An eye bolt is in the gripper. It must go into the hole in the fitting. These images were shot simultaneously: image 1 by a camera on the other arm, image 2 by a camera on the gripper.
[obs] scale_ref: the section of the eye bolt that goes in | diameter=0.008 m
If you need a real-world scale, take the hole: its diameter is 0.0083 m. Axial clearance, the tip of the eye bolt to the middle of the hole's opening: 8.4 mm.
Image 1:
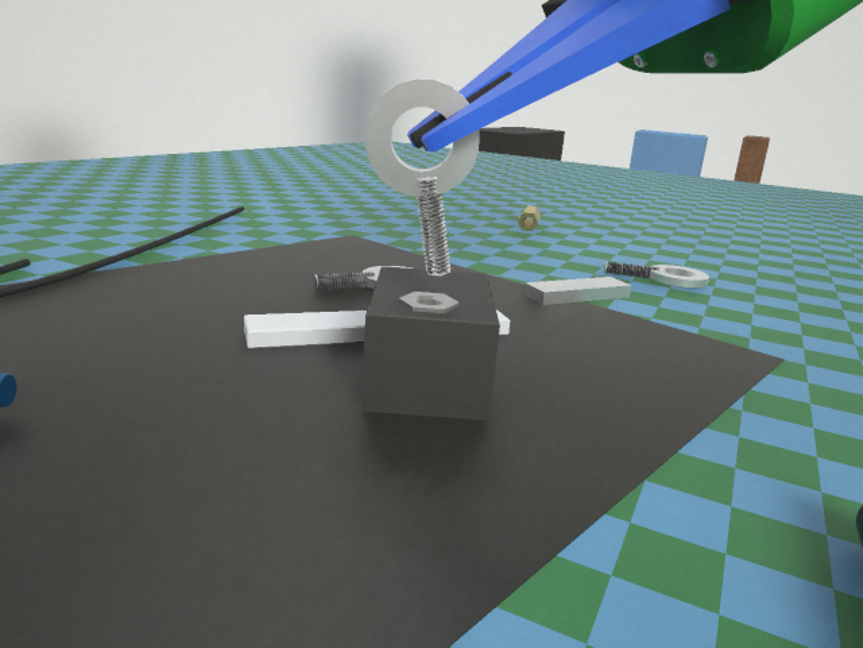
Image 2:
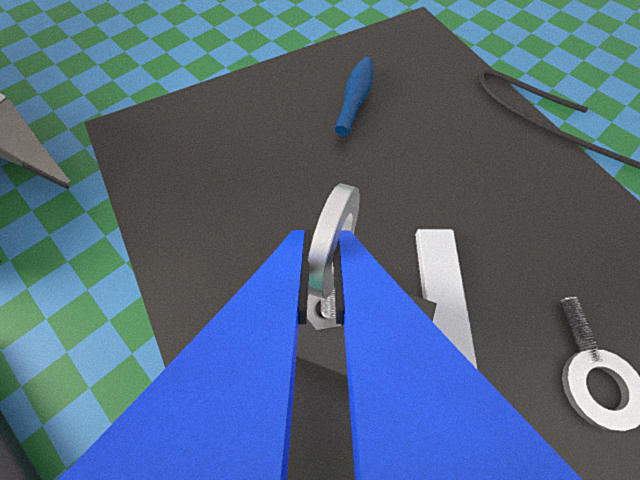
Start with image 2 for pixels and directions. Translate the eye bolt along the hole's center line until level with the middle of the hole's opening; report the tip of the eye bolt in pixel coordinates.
[331, 316]
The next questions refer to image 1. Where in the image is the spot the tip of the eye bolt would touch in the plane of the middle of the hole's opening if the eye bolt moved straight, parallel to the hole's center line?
[436, 297]
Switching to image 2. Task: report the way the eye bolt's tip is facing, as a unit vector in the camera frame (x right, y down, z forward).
[-0.01, 0.62, 0.78]
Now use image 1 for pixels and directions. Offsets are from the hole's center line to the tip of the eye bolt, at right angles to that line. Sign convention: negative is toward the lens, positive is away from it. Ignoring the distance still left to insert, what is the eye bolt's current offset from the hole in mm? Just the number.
3.4
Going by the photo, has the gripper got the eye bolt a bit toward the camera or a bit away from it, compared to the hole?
A bit away from the camera, 3.4 mm.
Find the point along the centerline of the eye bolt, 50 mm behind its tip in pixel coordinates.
[418, 109]
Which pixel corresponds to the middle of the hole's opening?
[429, 300]
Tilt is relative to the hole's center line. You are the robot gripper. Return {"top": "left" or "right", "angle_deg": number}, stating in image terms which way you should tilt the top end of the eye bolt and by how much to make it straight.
{"top": "right", "angle_deg": 11.1}
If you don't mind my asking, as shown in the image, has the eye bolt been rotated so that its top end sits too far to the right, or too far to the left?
Its top end sits 11.1° too far to the left.
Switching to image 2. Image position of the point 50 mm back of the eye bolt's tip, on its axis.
[335, 222]
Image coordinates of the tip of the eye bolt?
[331, 310]
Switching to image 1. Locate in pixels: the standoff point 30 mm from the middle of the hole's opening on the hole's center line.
[436, 205]
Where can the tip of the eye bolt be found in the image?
[438, 272]
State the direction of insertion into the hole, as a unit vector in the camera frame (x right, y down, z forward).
[-0.07, 0.94, 0.32]
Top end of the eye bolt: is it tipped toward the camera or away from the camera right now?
toward
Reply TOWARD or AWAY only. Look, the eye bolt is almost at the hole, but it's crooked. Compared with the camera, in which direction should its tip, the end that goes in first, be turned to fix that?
TOWARD
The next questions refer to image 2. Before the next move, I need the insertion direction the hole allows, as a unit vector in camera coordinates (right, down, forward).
[-0.01, 0.45, 0.89]
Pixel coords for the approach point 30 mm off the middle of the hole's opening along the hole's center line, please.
[326, 281]
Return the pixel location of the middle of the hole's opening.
[325, 307]
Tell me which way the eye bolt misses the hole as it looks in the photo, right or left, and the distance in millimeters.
Right, 2.6 millimeters
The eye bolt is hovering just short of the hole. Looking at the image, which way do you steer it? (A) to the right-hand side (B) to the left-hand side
B
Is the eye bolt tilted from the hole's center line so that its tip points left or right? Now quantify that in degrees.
Right, 0.9 deg
